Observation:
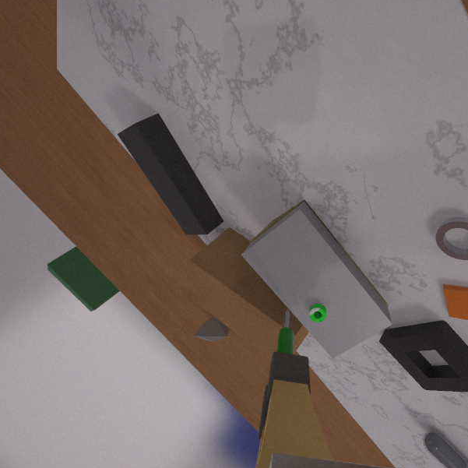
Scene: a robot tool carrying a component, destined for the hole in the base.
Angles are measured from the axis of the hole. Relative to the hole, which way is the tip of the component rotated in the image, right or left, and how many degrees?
Left, 6 degrees
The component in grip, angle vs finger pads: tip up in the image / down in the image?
down
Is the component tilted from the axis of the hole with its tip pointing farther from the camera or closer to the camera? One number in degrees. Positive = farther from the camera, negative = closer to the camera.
9
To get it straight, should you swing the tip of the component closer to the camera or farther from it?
closer
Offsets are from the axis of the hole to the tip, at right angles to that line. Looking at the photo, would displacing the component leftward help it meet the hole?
No
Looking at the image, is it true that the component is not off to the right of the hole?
Yes
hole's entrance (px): [317, 315]
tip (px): [287, 310]
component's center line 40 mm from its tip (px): [285, 343]
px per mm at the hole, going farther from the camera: 1.4
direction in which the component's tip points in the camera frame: [-0.03, -0.20, 0.98]
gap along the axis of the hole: 1.1 mm
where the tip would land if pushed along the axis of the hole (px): [288, 309]
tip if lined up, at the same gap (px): [317, 316]
